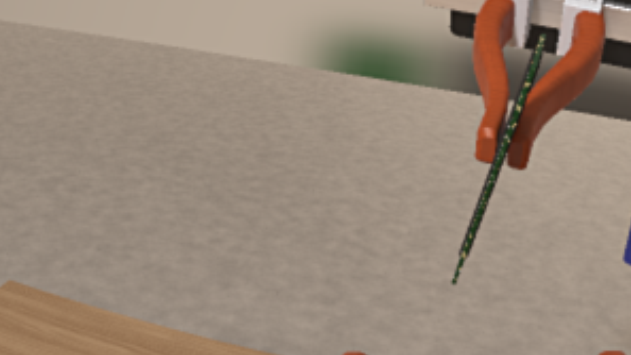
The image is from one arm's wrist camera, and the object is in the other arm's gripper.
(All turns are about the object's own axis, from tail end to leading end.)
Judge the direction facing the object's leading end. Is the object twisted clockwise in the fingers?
yes
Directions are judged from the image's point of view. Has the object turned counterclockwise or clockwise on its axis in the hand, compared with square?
clockwise
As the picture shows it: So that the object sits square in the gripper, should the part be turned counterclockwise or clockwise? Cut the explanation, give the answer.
counterclockwise
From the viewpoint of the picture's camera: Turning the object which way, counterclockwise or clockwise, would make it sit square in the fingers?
counterclockwise
